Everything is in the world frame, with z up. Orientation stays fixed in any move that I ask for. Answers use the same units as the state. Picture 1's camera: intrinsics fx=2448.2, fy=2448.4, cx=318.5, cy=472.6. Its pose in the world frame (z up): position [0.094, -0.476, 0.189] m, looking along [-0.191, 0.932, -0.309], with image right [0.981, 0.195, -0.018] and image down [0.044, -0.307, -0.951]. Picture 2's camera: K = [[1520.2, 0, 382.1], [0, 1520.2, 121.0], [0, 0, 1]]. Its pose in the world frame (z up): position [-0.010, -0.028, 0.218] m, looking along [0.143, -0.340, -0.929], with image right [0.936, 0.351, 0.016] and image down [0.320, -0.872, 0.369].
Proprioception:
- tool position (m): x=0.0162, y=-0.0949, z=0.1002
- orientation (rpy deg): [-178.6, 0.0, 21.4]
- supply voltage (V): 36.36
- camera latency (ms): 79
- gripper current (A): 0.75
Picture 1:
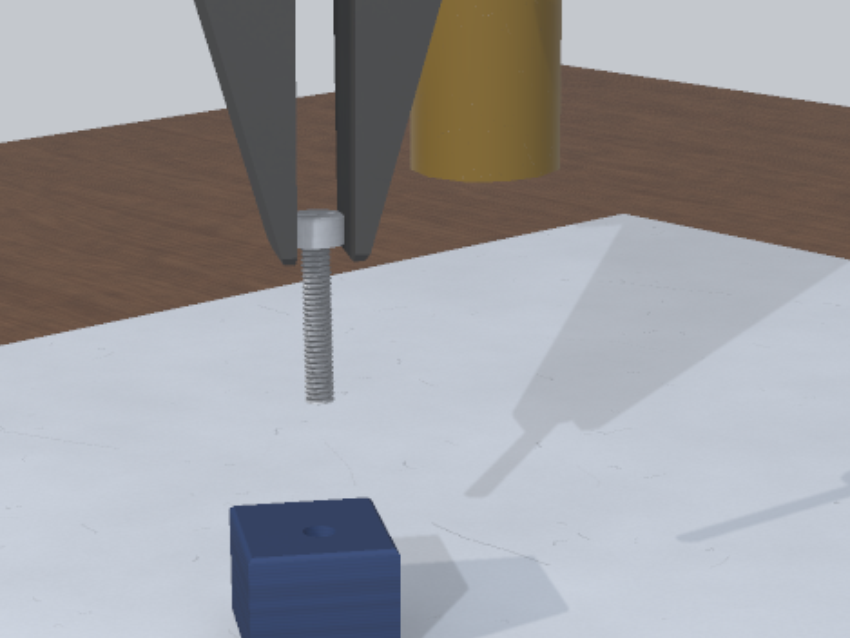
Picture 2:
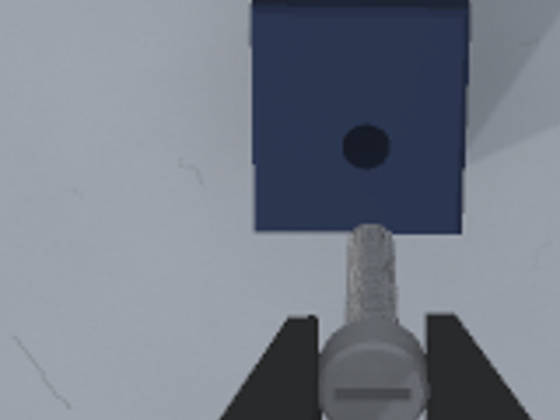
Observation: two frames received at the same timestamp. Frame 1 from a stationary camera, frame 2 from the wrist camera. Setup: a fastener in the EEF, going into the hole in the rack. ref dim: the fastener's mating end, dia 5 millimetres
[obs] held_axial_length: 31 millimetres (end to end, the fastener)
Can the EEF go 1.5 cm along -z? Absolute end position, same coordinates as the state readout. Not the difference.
x=0.0162, y=-0.0949, z=0.0852
